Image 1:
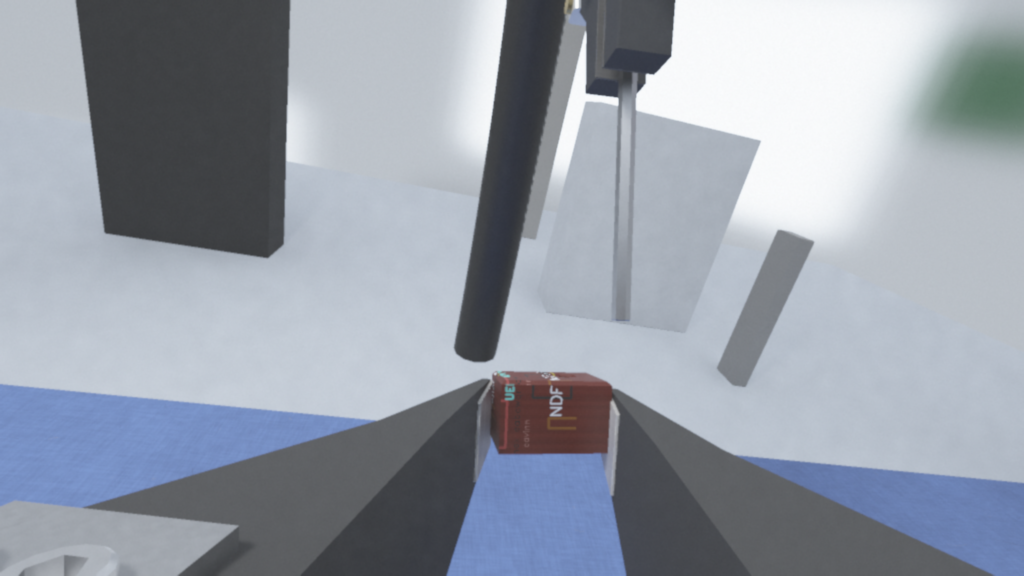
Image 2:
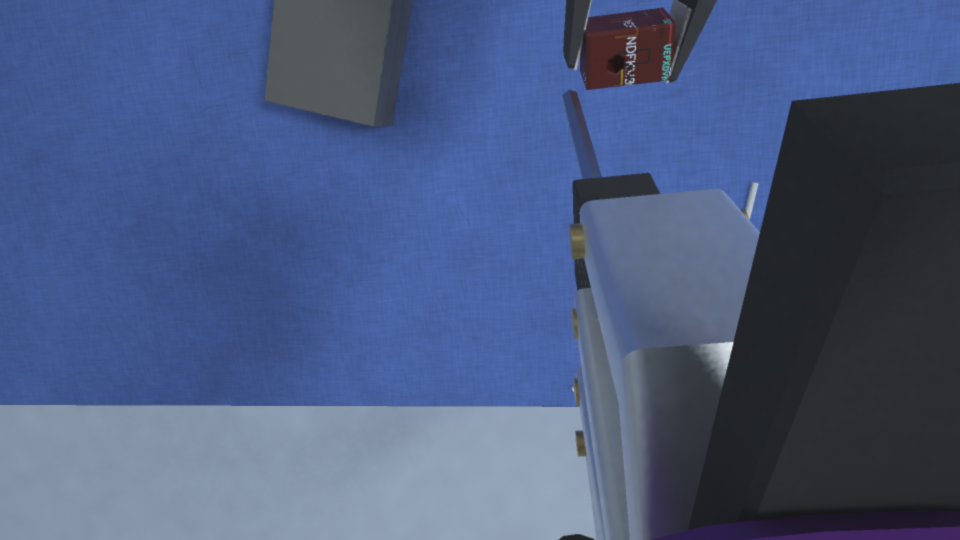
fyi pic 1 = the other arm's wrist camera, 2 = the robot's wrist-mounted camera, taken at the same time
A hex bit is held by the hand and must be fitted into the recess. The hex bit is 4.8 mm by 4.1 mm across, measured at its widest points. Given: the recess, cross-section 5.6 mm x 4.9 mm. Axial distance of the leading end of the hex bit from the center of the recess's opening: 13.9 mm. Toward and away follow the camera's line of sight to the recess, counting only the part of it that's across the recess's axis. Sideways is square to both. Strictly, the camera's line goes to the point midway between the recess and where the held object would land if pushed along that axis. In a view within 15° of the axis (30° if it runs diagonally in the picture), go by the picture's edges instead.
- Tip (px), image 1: (620, 320)
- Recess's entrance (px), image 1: (563, 375)
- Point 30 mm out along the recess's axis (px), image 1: (567, 253)
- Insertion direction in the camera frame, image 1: [-0.04, 1.00, -0.04]
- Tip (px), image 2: (569, 97)
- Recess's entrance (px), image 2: (616, 65)
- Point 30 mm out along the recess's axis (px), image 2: (636, 107)
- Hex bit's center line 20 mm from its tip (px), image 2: (578, 128)
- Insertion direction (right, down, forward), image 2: [0.01, -0.64, 0.76]
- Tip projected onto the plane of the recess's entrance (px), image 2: (564, 78)
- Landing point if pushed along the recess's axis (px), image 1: (619, 375)
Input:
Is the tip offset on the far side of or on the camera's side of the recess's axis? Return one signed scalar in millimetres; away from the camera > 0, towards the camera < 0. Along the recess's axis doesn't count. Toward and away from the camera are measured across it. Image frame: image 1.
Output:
+7.1
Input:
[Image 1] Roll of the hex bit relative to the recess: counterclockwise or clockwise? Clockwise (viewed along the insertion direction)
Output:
Counterclockwise
